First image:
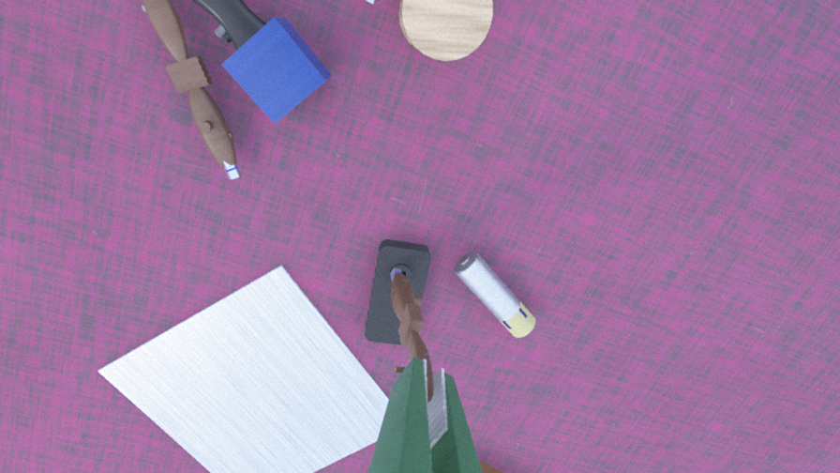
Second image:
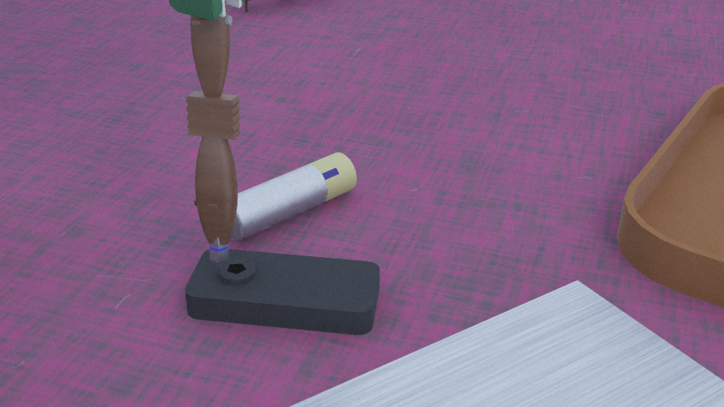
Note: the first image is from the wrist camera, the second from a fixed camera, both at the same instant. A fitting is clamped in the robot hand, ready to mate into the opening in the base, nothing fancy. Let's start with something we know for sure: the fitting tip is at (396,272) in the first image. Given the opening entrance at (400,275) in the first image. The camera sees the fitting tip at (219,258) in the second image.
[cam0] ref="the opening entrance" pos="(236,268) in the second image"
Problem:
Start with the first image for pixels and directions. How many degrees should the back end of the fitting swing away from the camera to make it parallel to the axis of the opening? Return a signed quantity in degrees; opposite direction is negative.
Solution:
-1

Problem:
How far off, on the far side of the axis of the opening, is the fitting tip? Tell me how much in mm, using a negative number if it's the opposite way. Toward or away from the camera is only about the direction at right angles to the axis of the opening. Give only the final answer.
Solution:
-4

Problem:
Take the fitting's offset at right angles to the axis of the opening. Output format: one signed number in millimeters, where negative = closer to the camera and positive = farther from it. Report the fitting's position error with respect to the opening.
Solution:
-4

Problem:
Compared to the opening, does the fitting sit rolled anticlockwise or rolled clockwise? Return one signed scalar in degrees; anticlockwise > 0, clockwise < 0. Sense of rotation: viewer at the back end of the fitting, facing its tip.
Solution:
-5
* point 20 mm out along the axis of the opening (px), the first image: (402,297)
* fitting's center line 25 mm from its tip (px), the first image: (403,301)
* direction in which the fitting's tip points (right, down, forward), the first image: [-0.18, -0.42, 0.89]
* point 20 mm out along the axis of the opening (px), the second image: (232,208)
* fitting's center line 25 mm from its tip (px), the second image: (216,177)
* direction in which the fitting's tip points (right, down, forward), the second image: [-0.03, 0.91, 0.42]
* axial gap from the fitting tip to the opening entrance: 5 mm
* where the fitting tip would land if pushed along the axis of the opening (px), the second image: (220,273)
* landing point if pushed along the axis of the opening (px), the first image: (395,267)
